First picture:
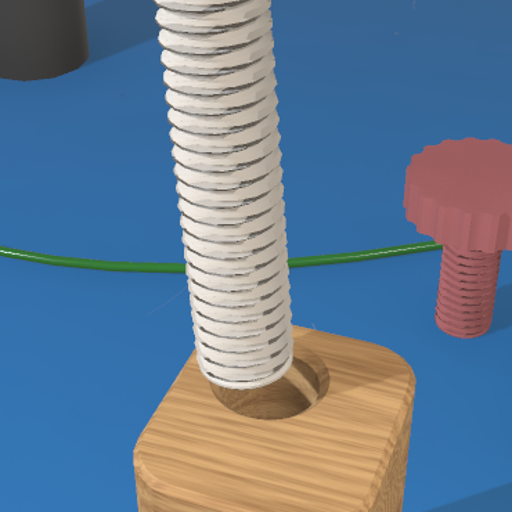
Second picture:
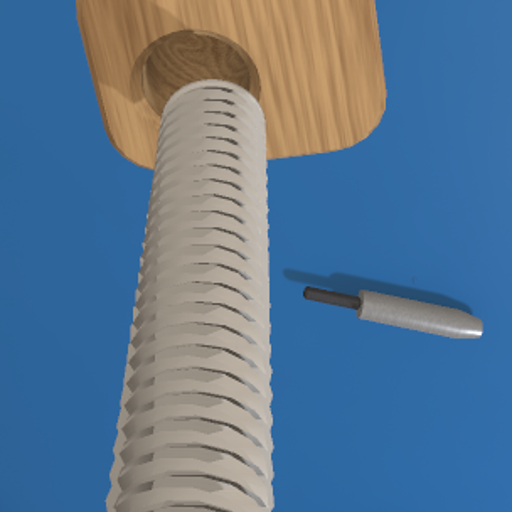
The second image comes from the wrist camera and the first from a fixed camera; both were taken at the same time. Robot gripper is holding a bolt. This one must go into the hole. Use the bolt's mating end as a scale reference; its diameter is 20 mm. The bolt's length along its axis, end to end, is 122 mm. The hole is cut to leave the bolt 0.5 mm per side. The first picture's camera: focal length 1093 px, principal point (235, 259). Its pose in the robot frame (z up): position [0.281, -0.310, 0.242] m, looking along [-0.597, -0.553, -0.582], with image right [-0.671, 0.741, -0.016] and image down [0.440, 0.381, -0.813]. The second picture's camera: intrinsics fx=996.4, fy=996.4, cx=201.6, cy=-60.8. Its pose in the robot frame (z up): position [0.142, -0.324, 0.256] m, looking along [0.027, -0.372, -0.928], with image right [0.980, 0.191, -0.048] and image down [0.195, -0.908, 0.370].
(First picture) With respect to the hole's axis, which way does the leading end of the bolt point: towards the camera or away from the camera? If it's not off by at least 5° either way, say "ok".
ok
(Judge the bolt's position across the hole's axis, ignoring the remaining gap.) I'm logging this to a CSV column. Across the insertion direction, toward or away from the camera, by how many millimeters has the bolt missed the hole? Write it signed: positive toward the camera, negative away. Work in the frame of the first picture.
1
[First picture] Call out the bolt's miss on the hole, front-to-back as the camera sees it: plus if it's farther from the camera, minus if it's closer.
-1 mm
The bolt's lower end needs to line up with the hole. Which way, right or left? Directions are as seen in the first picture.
right
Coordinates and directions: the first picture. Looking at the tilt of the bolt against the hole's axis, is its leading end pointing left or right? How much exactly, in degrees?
4° right
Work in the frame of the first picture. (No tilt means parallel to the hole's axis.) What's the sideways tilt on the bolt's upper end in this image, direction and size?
Left, 4°
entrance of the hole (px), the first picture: (269, 377)
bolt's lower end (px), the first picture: (246, 360)
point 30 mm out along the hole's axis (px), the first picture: (269, 260)
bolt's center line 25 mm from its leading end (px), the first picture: (236, 258)
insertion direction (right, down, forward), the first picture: [0.02, 0.81, 0.58]
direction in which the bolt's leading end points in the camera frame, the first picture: [0.08, 0.83, 0.55]
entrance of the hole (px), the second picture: (195, 88)
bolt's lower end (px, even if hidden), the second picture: (213, 120)
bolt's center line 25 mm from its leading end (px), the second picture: (207, 211)
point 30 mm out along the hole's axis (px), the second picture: (185, 181)
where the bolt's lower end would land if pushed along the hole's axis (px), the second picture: (214, 104)
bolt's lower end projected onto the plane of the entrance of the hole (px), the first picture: (246, 382)
